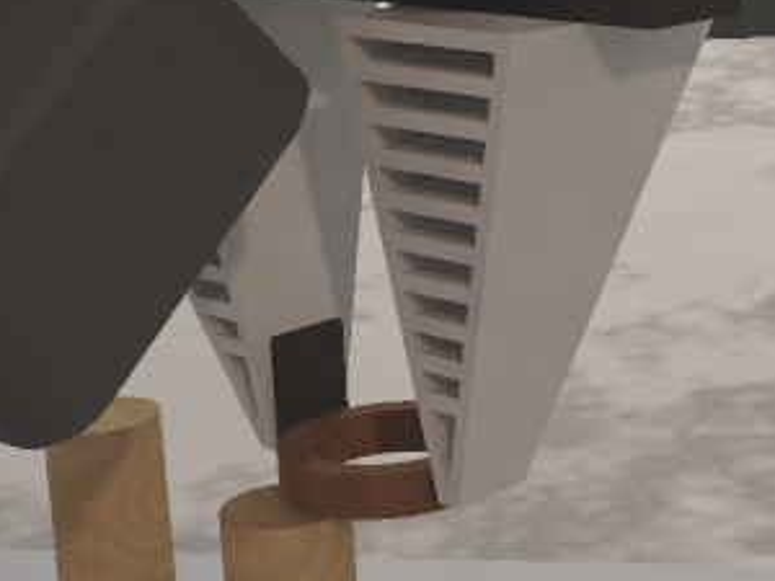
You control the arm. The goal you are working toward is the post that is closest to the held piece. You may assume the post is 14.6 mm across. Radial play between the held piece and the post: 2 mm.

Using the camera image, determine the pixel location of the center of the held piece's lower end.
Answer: (392, 479)
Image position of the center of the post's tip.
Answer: (285, 505)
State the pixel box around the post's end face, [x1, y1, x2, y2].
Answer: [218, 482, 350, 529]
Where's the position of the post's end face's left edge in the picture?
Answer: (218, 512)
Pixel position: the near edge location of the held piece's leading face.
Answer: (398, 519)
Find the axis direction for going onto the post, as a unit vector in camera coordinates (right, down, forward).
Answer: [0.02, 0.98, 0.20]
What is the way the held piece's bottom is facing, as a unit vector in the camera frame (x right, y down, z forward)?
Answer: [0.02, 0.98, 0.20]
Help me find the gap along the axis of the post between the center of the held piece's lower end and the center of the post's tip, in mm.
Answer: 1 mm
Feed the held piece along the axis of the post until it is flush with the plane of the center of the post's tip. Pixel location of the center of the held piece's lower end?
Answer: (393, 488)
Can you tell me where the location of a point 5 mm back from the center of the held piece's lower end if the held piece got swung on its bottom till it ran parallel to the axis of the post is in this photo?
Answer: (389, 438)
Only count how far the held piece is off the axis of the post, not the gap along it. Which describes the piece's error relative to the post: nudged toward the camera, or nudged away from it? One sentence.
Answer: It's nudged away from the camera.
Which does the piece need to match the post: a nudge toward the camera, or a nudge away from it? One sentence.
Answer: It needs a nudge toward the camera.
